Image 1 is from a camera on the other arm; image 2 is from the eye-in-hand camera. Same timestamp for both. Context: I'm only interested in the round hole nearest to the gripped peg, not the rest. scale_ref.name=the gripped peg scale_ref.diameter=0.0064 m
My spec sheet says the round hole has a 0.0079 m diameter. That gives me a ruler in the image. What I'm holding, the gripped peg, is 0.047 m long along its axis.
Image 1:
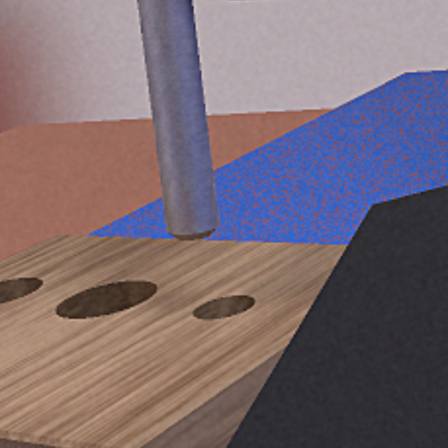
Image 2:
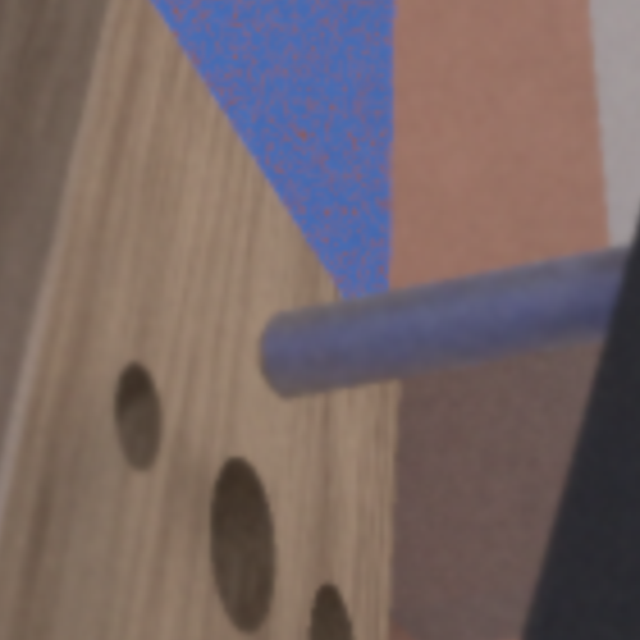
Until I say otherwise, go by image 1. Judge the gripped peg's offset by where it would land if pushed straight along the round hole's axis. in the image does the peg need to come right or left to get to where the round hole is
right
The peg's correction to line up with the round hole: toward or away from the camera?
Away
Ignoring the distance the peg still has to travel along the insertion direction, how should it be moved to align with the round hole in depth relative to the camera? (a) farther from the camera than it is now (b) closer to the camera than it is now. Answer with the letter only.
a
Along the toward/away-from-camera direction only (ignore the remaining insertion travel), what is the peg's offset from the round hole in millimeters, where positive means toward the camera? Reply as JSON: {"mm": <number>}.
{"mm": 2.0}
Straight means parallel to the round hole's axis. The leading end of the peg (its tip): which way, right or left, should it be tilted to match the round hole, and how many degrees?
Right, 4°
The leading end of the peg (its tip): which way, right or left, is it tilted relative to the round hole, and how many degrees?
Left, 4°
